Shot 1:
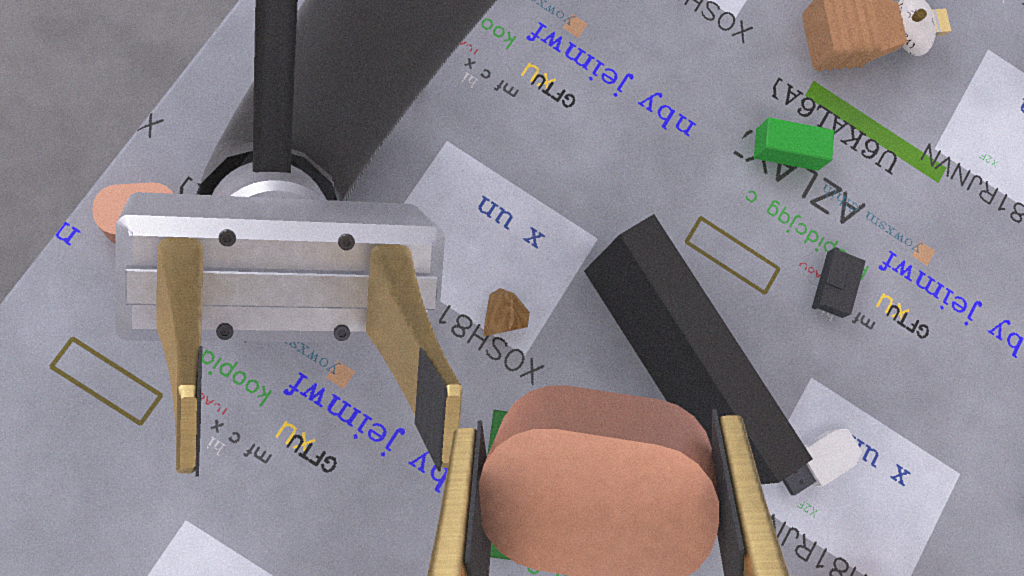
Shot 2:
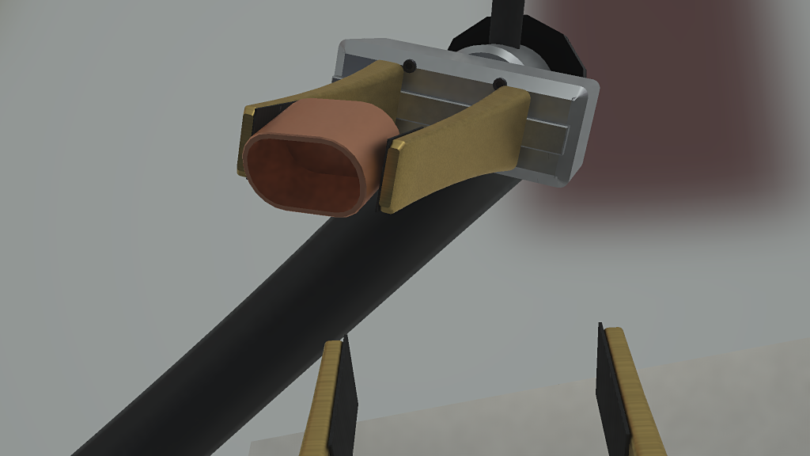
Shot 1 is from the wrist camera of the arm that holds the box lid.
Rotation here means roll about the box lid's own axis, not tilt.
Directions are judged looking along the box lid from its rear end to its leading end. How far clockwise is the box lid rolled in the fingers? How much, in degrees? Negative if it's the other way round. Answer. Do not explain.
11
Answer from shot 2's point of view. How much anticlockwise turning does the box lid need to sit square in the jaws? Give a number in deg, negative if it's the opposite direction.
-11
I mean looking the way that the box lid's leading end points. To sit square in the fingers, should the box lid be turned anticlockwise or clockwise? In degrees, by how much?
11° anticlockwise
